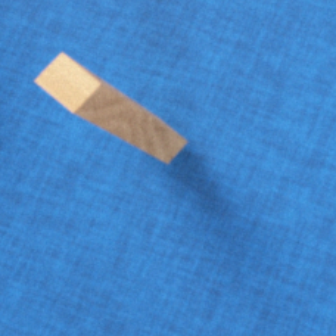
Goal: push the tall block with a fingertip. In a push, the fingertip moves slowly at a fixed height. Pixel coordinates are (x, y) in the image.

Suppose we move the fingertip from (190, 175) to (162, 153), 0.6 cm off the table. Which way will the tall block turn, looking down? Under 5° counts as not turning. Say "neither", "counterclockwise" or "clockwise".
clockwise
